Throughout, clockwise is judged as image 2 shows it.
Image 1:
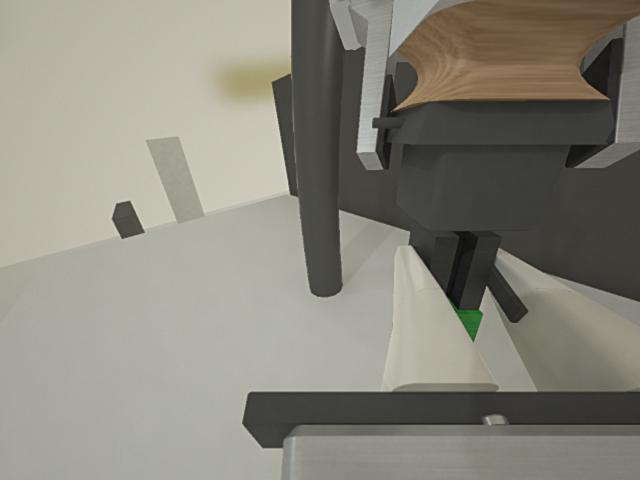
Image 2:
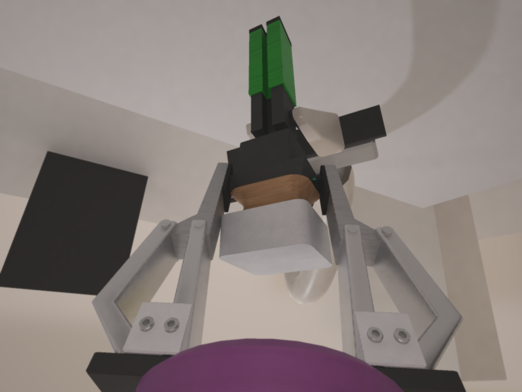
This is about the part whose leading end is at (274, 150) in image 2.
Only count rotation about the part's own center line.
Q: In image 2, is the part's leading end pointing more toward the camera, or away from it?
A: Away
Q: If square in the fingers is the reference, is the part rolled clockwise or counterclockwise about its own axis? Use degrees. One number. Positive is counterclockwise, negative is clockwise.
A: 24
